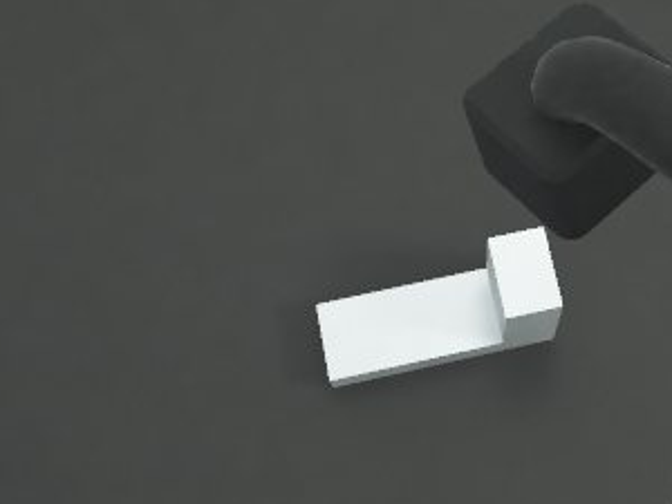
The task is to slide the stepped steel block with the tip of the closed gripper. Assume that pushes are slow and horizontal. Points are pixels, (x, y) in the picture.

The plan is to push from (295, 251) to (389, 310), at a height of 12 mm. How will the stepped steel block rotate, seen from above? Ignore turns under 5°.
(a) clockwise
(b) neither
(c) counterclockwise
c
